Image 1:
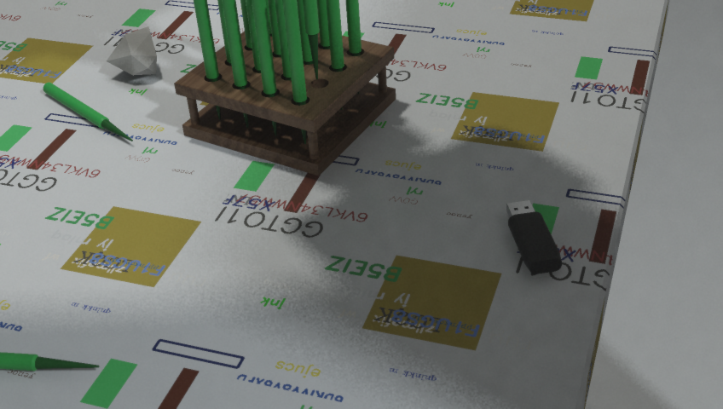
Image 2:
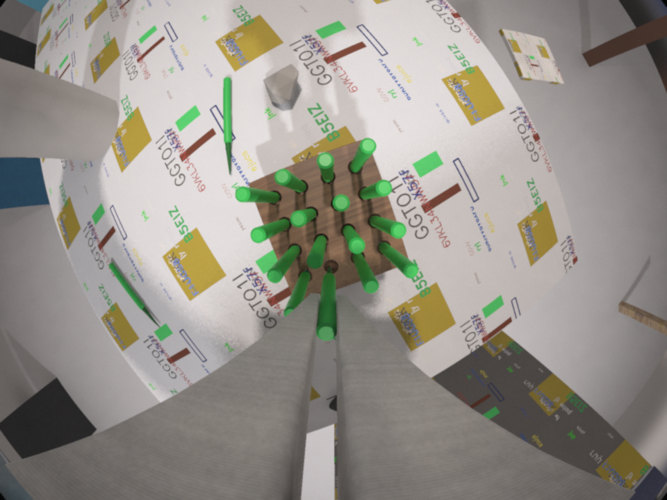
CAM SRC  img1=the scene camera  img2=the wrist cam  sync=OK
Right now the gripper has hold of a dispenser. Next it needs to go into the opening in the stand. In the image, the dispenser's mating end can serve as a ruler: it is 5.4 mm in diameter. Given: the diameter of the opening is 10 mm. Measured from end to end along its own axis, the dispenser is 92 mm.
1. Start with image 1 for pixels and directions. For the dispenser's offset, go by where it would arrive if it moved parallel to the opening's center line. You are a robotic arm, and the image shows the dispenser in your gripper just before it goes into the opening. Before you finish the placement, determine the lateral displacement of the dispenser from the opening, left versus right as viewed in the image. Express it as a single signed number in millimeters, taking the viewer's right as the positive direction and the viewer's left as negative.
-1 mm
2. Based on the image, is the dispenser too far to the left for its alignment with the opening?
Yes
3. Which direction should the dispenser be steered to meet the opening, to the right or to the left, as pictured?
It should be steered to the right.
